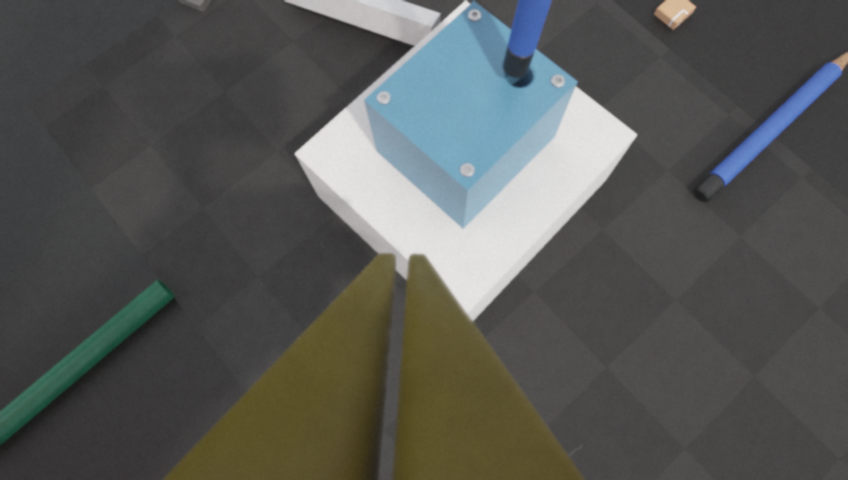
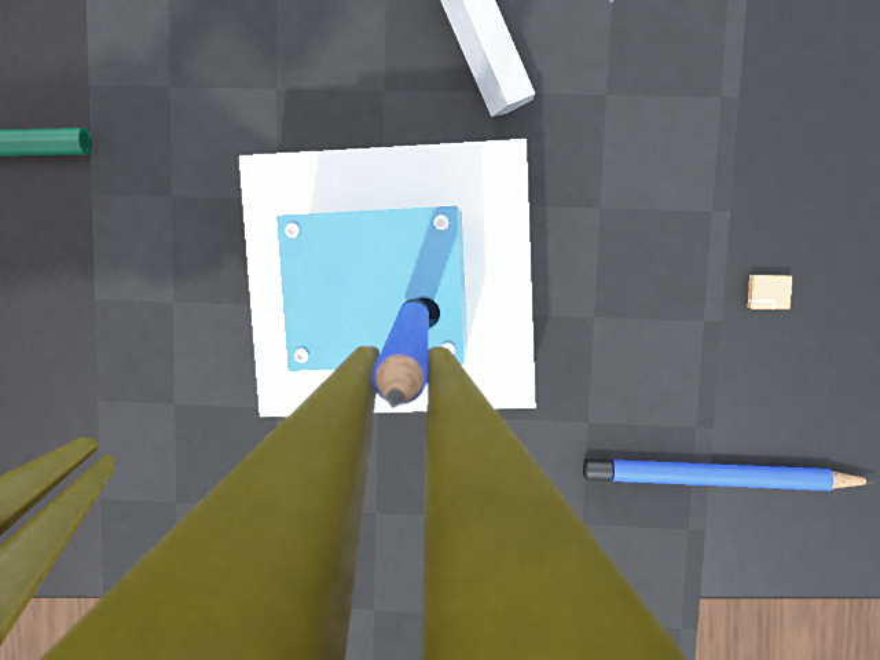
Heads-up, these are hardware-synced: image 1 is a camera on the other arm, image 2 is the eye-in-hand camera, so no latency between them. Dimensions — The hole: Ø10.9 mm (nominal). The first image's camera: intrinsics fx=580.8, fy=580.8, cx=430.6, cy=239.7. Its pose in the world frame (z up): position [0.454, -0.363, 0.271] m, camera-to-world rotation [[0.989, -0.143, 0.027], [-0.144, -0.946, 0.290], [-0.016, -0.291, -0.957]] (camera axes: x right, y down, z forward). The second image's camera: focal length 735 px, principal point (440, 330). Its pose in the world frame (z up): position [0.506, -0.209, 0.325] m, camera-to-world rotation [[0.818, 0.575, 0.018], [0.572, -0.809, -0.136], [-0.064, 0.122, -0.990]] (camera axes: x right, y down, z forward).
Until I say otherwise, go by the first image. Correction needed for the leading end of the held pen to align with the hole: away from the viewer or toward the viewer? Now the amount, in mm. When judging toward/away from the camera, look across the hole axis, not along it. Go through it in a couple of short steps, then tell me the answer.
Leading end at (515, 68), hole at (519, 74)
Gap along the axis ≈ 6.4 mm
Pushed straight in, it lands at (513, 77)
Its miss has a component of 4.5 px toward the viewer
Scale that way ≈ 2.26 px/mm
Offset = 4.5 / 2.26 = 2.0 mm
=> Away, 2.0 mm

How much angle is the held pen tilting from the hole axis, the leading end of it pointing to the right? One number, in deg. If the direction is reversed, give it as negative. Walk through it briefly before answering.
Leading end at (515, 68)
30 mm back along its center line: (531, 11)
If it were straight, that would be at (526, 15)
The difference has a component of 4.1 px to the right
At about 3.07 px/mm, that's 4.1 / 3.07 = 1.3 mm
Its back end leans asin(1.3 / 30) = 2° that way, so its leading end points to the left
=> -2

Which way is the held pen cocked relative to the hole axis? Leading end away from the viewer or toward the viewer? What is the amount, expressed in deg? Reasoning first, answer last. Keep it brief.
If it were straight, the held pen would be seen about 34° from end-on
It's seen about 38° from end-on
Its back end leans 38 - 34 = 4° away from the viewer, so its leading end points toward the viewer
=> Toward, 4°

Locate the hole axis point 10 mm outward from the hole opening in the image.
(523, 59)

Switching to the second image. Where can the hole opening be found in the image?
(424, 313)

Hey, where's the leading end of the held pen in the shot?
(414, 313)

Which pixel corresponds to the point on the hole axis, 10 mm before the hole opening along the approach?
(421, 316)

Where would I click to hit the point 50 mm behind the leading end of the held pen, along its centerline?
(409, 332)

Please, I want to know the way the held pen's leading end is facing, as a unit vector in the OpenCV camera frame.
[-0.01, -0.13, 0.99]

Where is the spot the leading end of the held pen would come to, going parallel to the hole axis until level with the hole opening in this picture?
(416, 311)

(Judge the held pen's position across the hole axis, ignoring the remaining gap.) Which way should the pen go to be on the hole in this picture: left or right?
right
